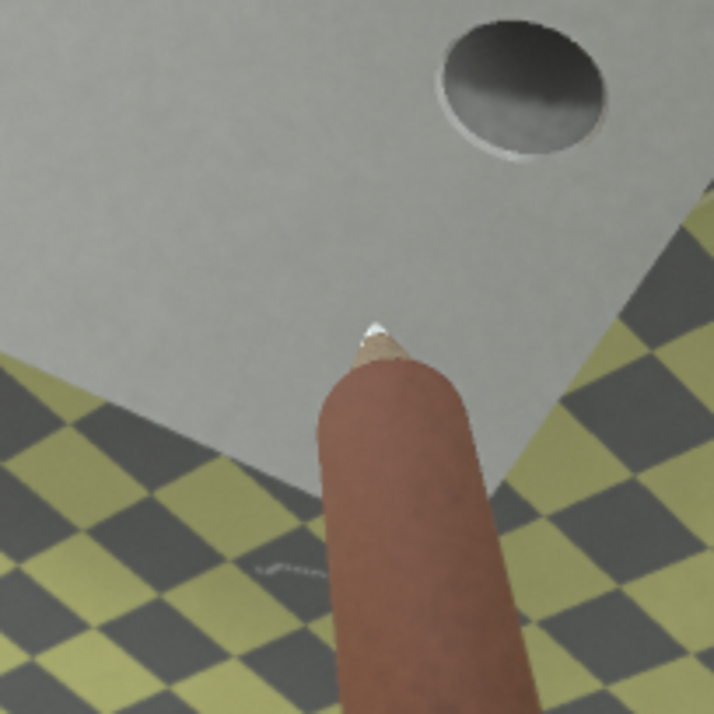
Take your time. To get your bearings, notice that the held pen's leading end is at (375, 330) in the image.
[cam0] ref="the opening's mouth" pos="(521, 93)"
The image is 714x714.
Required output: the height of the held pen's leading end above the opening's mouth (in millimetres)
22 mm

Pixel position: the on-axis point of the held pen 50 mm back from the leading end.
(430, 653)

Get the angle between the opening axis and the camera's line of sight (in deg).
41°

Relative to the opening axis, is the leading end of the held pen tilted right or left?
Left

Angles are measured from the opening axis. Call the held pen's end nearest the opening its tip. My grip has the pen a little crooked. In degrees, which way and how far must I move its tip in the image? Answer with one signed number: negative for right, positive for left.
-9°

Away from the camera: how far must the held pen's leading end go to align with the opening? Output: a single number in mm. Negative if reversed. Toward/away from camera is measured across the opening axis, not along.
-2

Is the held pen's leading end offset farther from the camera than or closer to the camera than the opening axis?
Farther

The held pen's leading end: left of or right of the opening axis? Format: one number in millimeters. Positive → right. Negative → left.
-4

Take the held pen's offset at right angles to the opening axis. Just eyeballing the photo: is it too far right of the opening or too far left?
It's too far left.

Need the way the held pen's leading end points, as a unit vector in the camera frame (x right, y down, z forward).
[0.00, -0.46, 0.89]

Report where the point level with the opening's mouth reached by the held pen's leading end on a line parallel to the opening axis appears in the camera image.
(460, 97)

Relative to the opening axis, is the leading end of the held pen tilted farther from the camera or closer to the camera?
Farther

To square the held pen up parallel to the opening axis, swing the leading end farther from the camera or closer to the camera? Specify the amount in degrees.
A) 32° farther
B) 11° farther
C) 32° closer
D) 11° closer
C
